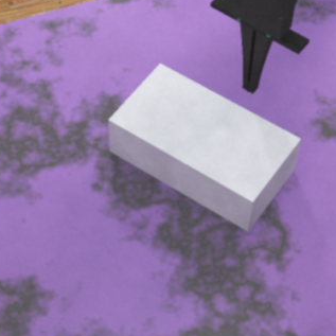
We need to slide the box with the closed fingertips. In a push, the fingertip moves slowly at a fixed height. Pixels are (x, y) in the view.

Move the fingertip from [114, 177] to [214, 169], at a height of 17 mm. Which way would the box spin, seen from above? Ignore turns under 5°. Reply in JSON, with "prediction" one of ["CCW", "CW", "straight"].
{"prediction": "CCW"}
